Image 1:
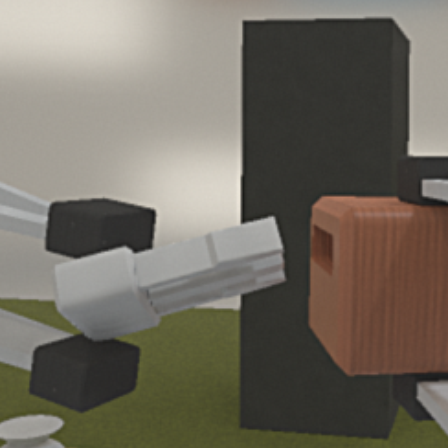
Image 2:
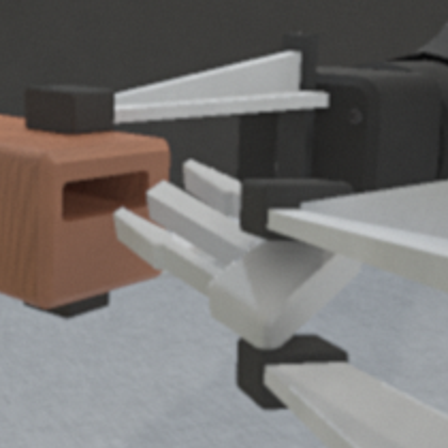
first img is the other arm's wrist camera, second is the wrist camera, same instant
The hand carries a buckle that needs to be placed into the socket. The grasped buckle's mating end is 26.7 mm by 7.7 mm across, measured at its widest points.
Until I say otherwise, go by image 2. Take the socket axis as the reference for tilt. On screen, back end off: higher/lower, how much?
Lower, 15.4°
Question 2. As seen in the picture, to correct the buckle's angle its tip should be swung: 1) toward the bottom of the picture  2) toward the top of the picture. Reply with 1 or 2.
1
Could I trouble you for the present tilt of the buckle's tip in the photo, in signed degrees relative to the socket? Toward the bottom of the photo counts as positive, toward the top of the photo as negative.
-15.4°
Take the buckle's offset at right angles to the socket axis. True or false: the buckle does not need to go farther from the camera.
True
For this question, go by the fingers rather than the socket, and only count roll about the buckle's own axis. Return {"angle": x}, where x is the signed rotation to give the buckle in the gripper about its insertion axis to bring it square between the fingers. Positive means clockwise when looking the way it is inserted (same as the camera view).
{"angle": 31.6}
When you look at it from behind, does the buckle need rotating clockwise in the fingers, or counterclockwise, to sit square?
clockwise
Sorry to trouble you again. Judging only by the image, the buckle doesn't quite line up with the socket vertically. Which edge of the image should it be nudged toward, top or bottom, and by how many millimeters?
Bottom, 1.3 mm
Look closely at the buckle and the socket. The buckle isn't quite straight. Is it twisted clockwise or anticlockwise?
anticlockwise
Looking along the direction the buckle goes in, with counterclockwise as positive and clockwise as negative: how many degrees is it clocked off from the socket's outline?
26.7°
